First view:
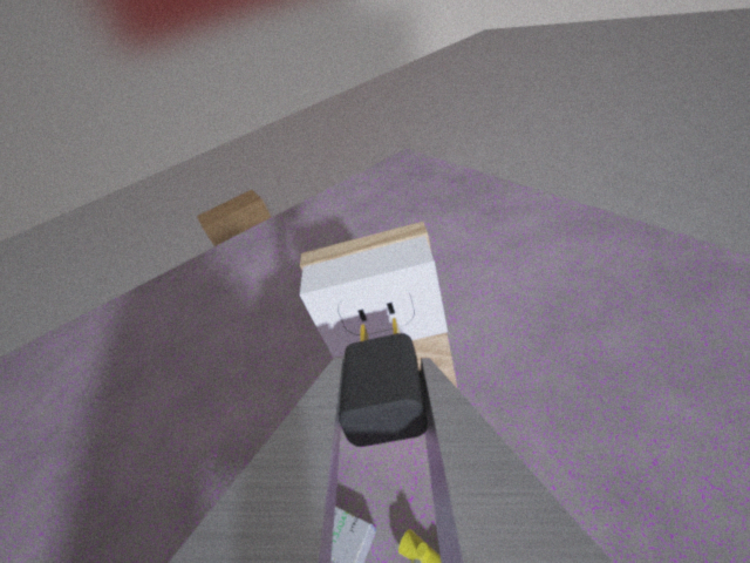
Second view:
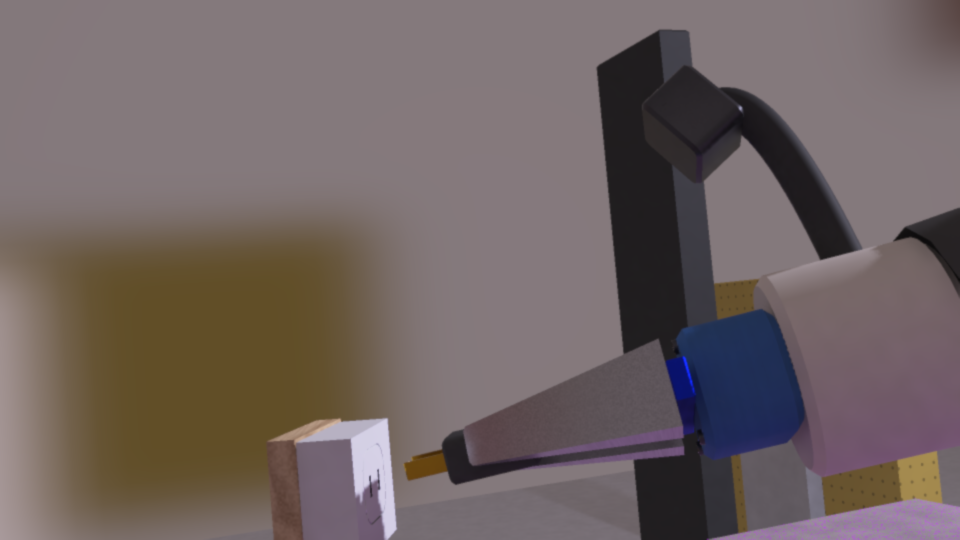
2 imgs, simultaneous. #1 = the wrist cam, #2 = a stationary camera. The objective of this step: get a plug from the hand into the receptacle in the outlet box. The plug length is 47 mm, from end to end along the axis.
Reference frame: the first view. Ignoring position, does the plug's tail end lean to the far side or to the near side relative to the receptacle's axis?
near side
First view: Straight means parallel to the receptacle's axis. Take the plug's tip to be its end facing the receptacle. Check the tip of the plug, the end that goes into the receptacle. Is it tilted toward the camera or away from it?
Away from it
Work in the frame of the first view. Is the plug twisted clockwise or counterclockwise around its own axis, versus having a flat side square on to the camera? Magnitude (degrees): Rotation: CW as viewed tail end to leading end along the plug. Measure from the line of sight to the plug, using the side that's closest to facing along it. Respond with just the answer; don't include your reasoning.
13° counterclockwise
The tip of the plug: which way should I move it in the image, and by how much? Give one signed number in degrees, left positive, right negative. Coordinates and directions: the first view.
3°
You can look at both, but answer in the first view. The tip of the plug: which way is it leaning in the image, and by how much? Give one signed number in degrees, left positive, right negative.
-3°
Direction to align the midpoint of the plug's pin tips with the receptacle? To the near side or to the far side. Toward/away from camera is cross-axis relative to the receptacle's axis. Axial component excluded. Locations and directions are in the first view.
far side
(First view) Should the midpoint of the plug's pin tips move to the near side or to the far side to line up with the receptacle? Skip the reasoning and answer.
far side
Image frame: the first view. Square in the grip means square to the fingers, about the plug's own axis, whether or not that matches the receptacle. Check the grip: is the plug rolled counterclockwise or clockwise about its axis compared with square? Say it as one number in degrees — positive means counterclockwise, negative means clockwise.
16
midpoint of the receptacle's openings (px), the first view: (376, 312)
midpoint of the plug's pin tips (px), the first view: (380, 326)
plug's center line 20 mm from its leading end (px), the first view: (381, 361)
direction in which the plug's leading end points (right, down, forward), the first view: [0.00, -0.50, 0.87]
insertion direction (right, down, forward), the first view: [-0.07, -0.63, 0.78]
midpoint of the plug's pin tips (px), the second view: (409, 468)
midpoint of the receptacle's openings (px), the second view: (374, 482)
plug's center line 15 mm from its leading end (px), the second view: (450, 458)
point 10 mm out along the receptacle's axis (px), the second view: (402, 481)
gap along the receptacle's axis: 12.6 mm
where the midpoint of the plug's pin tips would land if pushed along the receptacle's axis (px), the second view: (374, 470)
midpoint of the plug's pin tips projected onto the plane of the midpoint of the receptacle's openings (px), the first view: (377, 304)
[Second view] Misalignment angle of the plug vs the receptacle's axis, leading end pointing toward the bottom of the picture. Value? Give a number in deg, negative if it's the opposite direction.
9
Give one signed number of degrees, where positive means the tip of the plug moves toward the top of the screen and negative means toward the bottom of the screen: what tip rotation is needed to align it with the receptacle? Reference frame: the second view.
9
